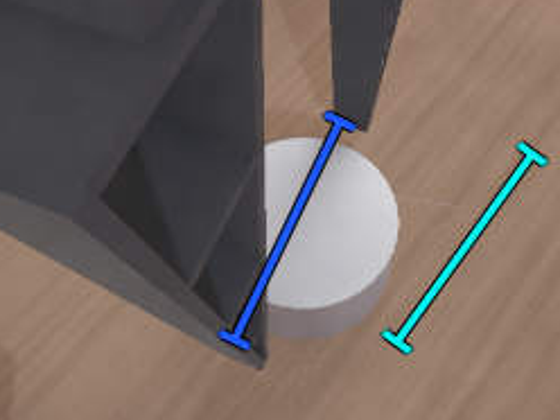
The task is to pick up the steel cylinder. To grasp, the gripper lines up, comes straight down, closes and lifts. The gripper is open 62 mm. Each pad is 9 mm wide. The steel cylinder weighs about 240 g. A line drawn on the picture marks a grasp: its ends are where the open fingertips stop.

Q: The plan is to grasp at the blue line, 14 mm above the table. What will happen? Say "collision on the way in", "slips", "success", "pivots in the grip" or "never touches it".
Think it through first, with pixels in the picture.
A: Open fingertips: (234, 339) and (340, 121)
Way in: clear.
The fingers overlap it by 8 mm from their tips.
Width at the pads: 42 mm
Once gripped, the pads press on it head-on.
Weight: about 240 g
Center of mass: (304, 237), 4 mm horizontally from the middle of where it's gripped
The pads can hold that.
Answer: success
